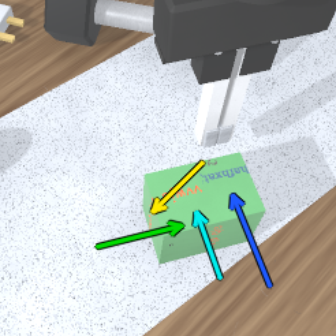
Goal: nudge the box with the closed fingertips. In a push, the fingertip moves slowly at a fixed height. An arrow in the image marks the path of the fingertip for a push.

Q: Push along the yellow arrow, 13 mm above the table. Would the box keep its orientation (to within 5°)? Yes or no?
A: No
